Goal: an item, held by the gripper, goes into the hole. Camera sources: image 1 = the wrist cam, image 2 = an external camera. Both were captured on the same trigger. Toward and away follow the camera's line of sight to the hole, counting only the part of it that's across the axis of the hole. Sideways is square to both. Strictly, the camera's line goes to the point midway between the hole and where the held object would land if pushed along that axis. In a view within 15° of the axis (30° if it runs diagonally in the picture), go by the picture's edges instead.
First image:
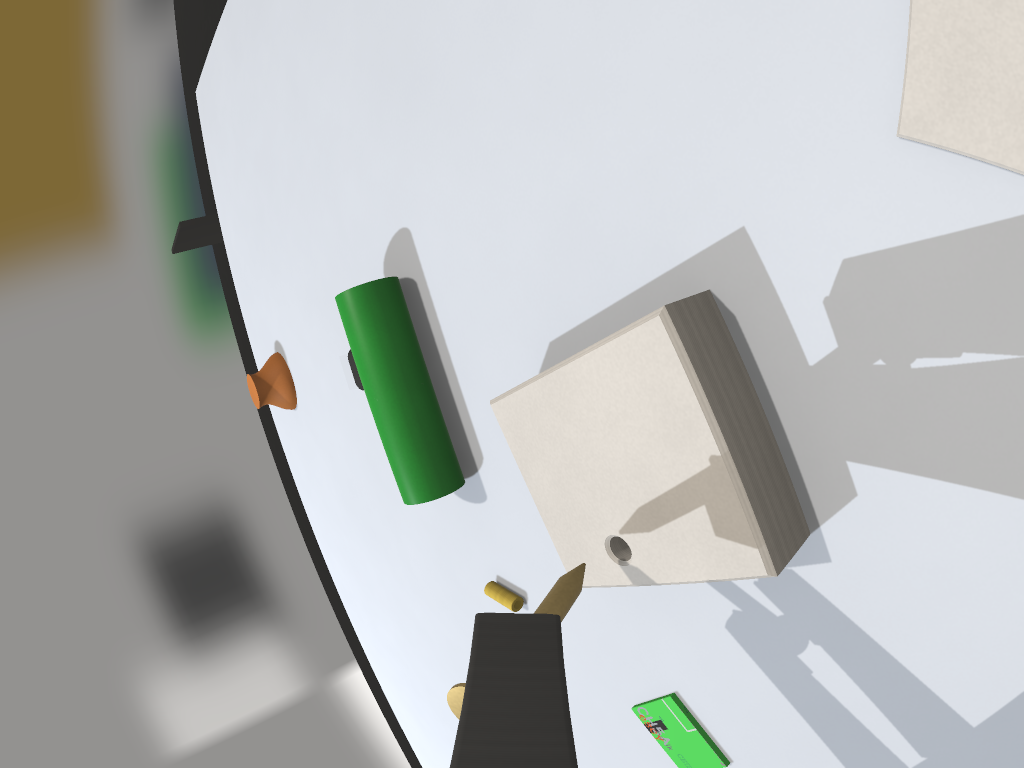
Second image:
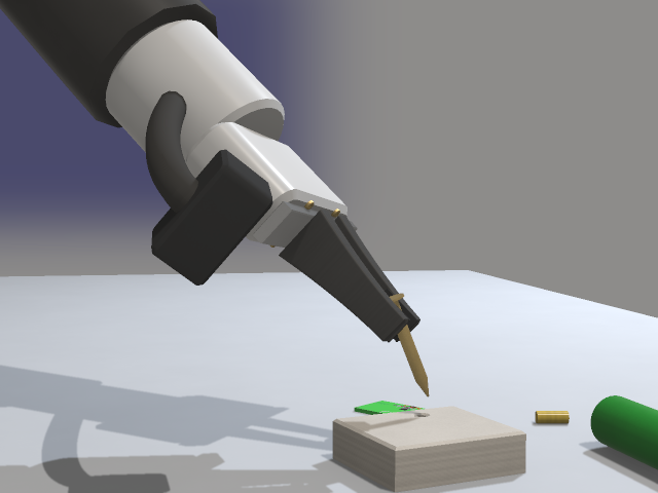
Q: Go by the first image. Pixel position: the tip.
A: (584, 564)
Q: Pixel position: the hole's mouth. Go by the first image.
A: (618, 550)
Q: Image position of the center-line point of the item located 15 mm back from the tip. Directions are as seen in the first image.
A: (557, 603)
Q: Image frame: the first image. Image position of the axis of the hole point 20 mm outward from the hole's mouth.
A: (557, 594)
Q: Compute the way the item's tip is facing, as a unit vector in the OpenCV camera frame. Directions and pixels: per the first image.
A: [0.46, -0.30, 0.84]
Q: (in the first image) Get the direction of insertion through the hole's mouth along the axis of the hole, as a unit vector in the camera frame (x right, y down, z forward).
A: [0.74, -0.30, 0.60]
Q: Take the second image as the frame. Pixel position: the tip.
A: (428, 396)
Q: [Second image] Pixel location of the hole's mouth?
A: (420, 414)
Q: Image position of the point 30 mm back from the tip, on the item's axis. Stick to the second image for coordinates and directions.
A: (404, 335)
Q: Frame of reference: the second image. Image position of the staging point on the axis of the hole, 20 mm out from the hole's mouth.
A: (421, 370)
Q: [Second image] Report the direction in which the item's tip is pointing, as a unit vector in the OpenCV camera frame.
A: [0.36, 0.93, 0.09]
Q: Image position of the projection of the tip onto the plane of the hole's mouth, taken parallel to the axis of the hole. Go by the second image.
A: (428, 414)
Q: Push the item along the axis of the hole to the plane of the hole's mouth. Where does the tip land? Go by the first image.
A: (607, 547)
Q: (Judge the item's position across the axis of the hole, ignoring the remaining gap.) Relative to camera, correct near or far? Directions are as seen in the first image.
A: Near
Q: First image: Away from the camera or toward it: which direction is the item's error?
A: Away from the camera.
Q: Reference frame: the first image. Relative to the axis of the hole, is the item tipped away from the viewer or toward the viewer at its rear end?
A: Toward
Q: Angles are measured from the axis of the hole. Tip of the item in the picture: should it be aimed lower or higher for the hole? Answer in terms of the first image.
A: lower
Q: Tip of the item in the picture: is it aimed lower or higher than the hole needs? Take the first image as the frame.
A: higher
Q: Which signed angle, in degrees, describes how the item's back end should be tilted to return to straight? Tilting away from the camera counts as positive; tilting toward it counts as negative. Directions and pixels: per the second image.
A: +4°
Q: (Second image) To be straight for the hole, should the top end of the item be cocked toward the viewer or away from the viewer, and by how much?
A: Away from the viewer, 4°
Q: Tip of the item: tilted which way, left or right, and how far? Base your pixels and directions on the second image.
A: 21° to the right
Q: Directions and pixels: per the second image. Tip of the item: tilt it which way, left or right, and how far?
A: 21° to the left
